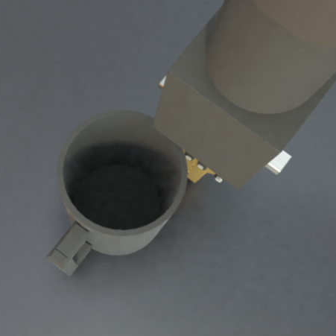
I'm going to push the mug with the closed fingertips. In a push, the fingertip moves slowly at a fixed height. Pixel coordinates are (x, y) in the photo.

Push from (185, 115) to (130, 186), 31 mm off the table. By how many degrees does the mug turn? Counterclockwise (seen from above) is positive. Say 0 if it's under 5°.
0
